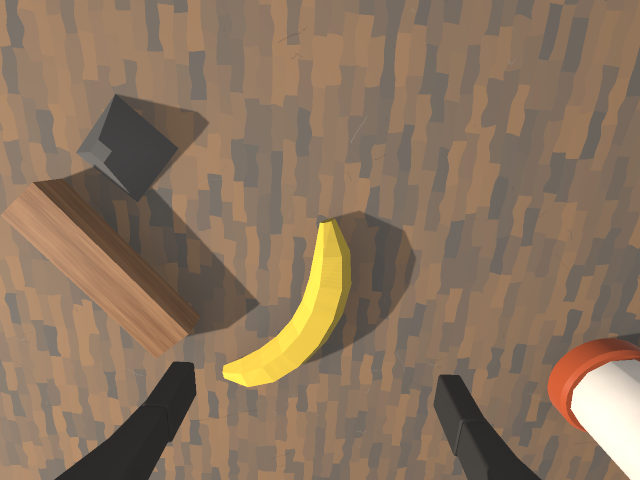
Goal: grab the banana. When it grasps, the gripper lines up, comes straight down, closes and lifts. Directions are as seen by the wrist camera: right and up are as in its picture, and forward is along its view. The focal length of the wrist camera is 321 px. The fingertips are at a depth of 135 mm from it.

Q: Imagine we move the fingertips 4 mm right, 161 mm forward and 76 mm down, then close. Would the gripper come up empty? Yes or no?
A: Yes

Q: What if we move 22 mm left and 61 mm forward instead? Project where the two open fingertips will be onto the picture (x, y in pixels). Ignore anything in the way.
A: [197, 335] and [362, 343]

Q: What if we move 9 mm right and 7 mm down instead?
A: [218, 394] and [457, 406]

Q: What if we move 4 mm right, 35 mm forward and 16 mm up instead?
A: [229, 320] and [419, 329]

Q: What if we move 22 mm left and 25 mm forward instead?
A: [170, 357] and [372, 366]

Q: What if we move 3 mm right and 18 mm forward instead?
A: [216, 362] and [428, 372]

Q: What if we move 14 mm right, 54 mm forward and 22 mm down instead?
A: [254, 376] and [425, 384]

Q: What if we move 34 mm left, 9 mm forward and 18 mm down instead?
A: [129, 410] and [353, 421]

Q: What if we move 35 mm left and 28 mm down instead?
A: [112, 445] and [351, 457]
